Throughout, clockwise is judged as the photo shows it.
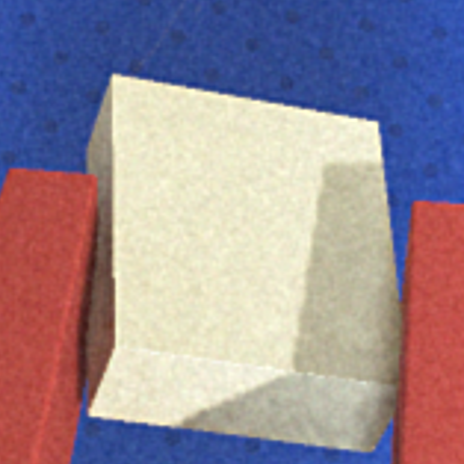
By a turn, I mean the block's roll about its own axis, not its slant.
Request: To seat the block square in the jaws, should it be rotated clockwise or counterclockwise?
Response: counterclockwise
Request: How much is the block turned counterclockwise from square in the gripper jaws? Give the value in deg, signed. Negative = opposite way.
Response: -16
